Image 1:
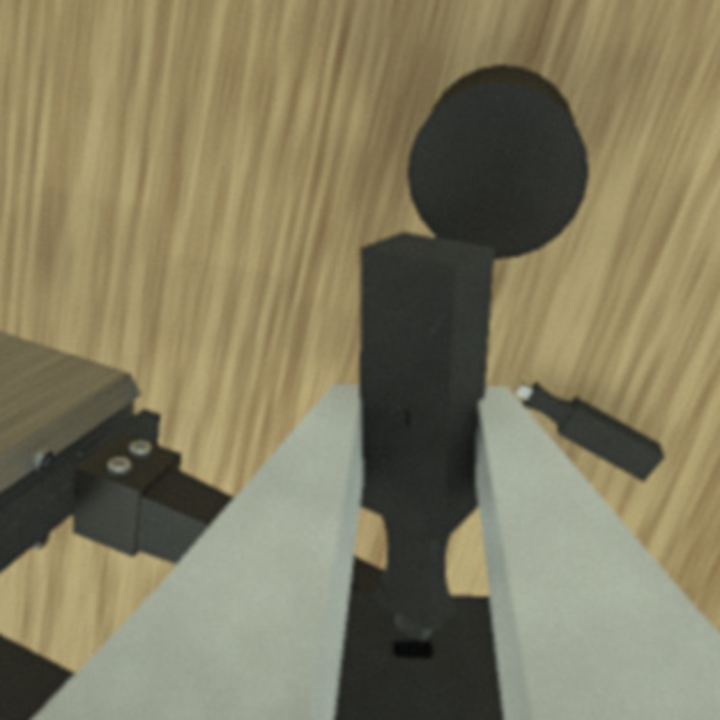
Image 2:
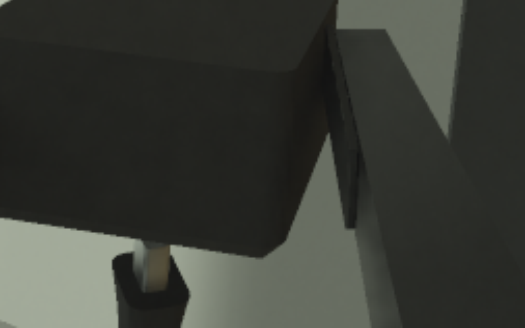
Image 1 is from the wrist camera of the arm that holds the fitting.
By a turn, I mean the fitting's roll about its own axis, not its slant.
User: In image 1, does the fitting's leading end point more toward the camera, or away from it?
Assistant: Away
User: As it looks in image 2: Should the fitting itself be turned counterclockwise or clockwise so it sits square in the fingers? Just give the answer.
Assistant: Clockwise
